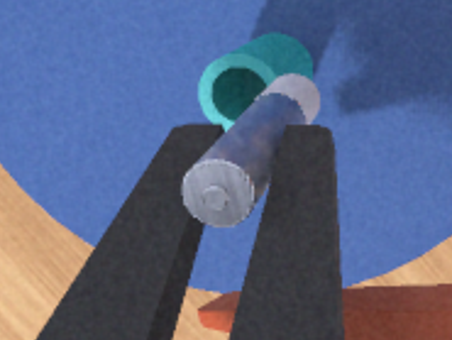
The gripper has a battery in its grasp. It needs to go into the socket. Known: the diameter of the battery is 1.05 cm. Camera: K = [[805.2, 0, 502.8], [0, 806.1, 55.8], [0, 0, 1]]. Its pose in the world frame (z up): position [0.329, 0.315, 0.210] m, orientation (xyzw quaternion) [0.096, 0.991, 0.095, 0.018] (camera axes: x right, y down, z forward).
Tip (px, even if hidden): (294, 99)
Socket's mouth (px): (240, 95)
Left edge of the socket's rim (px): (211, 94)
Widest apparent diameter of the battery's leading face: 53 px
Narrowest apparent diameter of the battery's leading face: 48 px
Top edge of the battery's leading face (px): (292, 74)
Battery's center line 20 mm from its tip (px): (265, 135)
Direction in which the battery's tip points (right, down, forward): [0.00, -0.26, 0.97]
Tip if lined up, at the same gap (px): (237, 97)
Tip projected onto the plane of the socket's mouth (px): (296, 97)
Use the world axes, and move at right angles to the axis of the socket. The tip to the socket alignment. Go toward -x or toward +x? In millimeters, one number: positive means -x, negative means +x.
-10.8
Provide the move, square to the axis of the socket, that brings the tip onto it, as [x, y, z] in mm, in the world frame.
[10.8, -2.5, 0.0]
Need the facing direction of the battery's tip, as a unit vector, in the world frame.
[0.01, -0.07, -1.00]
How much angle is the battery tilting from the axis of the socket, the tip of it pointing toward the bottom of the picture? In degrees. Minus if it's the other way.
-3.9
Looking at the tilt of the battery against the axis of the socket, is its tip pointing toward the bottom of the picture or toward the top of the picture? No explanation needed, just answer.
Up
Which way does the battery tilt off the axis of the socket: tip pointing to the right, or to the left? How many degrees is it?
Left, 1.3 degrees
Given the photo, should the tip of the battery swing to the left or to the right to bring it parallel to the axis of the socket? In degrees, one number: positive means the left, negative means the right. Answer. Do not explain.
-1.3
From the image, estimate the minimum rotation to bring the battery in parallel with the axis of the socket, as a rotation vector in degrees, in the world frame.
[4, 1, 0]
